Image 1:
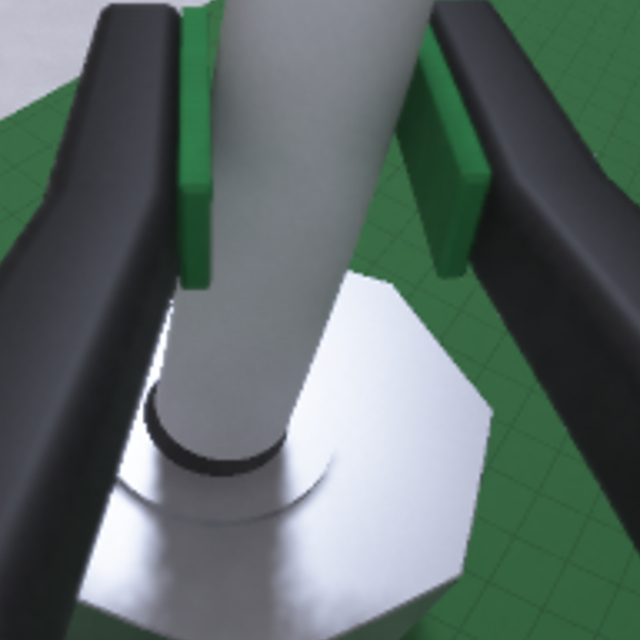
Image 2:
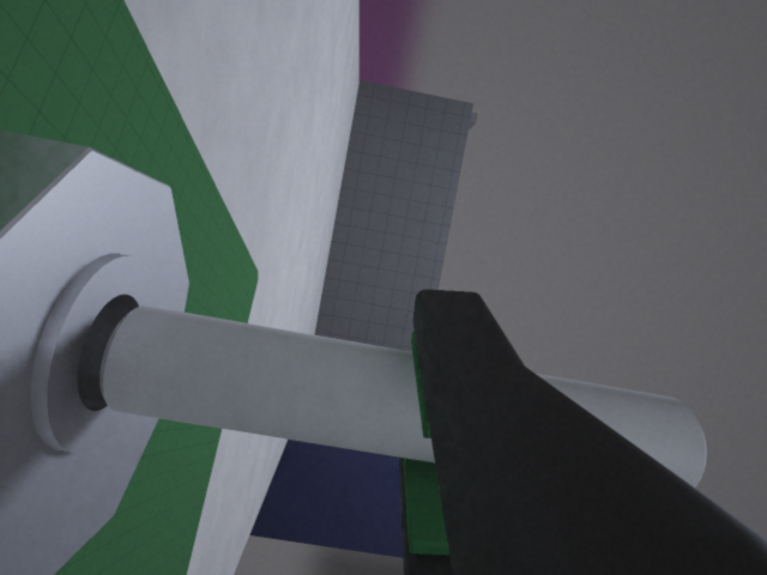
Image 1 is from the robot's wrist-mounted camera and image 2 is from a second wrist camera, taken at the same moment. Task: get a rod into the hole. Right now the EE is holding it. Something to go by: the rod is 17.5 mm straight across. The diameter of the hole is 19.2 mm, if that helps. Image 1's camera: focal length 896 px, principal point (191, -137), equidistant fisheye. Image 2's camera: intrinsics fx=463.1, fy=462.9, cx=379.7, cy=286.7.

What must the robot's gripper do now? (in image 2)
It's lined up and straight, so slide it straight in.
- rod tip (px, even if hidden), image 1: (222, 408)
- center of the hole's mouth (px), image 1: (216, 415)
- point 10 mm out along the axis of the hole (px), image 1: (228, 374)
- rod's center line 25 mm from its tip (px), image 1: (255, 290)
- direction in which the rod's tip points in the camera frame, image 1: [-0.12, 0.91, 0.39]
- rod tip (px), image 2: (126, 356)
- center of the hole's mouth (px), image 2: (113, 351)
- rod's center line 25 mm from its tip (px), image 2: (277, 381)
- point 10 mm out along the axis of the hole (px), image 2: (174, 361)
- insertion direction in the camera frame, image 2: [-0.98, -0.18, -0.06]
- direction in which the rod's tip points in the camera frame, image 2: [-0.98, -0.18, -0.06]
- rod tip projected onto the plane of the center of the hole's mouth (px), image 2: (113, 354)
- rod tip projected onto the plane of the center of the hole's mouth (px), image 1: (219, 416)
